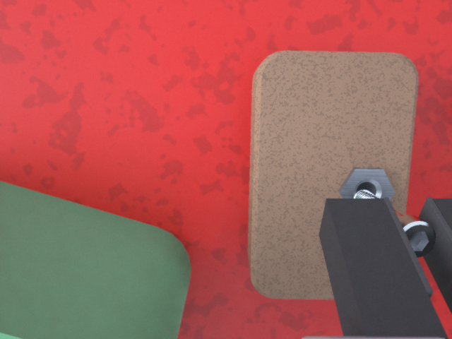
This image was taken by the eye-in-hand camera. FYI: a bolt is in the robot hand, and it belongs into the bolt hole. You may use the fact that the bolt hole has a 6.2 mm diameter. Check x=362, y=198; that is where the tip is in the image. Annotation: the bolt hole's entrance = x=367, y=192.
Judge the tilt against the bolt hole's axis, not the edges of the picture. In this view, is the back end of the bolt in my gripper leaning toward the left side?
No

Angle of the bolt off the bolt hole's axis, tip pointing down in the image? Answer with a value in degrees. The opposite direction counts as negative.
-4

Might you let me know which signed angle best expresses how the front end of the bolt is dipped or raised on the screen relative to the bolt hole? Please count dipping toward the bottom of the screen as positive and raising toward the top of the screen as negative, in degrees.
-4°

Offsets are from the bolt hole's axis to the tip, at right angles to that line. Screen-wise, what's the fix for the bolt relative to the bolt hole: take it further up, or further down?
Take it further up on the screen.

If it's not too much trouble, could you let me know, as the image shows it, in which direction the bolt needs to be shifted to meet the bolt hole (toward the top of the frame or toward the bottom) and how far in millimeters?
Toward the top of the frame, 1.3 mm

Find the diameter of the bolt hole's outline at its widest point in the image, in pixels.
21

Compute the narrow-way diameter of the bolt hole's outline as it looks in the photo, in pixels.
19

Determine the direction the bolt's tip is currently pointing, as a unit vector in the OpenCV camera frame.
[-0.08, -0.24, 0.97]

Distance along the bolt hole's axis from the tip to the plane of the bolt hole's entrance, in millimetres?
2.5 mm

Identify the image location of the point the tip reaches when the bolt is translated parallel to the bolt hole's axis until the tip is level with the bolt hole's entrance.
x=360, y=196

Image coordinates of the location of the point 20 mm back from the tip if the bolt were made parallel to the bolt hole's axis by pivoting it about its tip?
x=389, y=218

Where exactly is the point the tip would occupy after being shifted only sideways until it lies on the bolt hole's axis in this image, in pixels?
x=370, y=194
